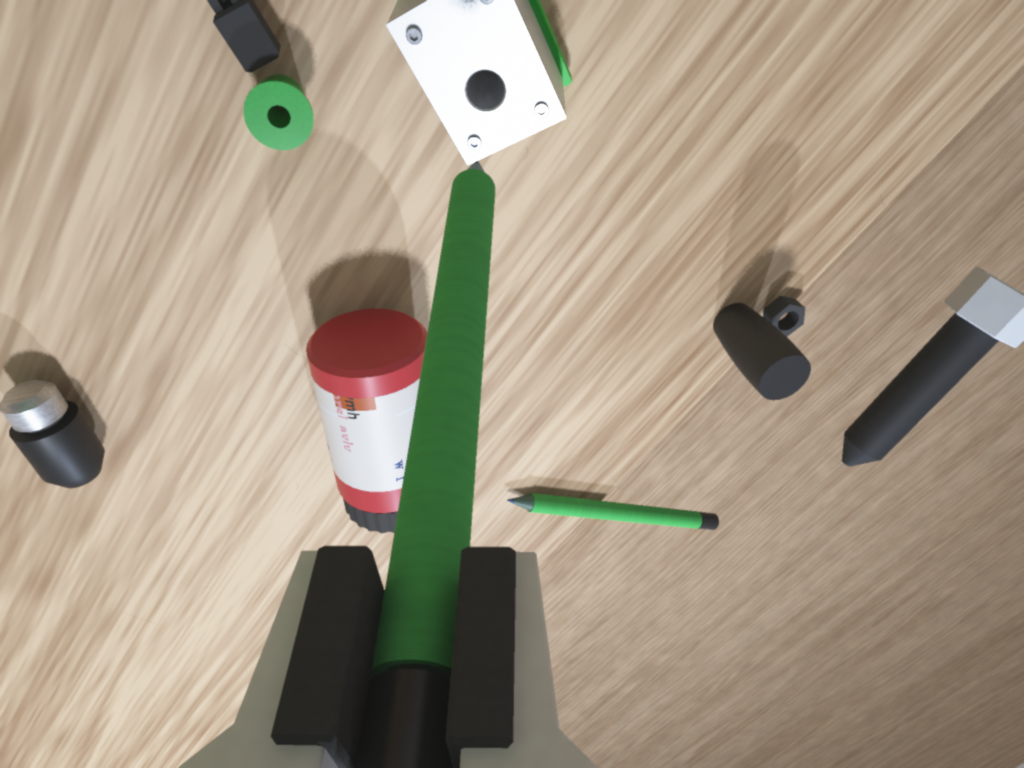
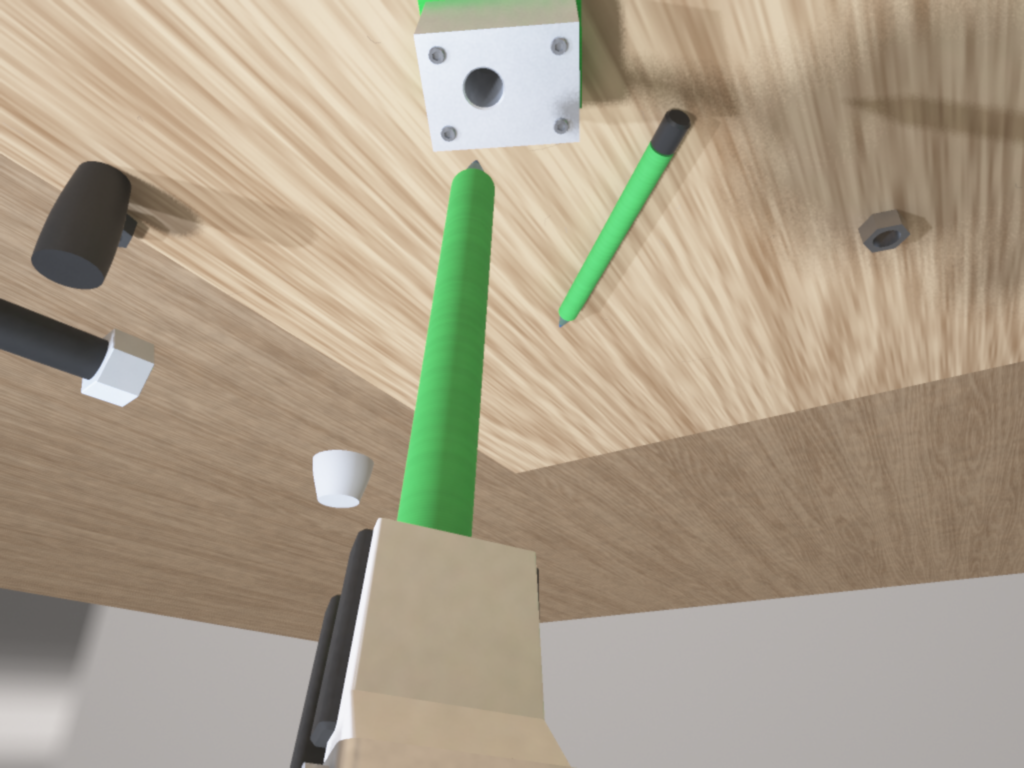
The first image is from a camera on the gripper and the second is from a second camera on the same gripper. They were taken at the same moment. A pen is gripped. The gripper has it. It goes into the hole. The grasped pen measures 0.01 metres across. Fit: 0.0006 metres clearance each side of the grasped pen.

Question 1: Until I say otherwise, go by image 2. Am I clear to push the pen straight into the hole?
Yes. It's lined up and straight, so guide it straight in.
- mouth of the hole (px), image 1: (485, 90)
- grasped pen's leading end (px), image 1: (476, 162)
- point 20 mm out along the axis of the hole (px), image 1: (481, 120)
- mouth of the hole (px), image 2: (483, 88)
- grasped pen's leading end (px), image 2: (476, 161)
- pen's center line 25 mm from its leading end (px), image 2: (469, 217)
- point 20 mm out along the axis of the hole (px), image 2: (480, 118)
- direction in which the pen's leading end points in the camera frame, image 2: [0.02, -0.71, 0.70]
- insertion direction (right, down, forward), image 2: [0.02, -0.71, 0.70]
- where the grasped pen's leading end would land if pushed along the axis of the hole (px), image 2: (484, 89)
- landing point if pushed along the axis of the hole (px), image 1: (485, 90)
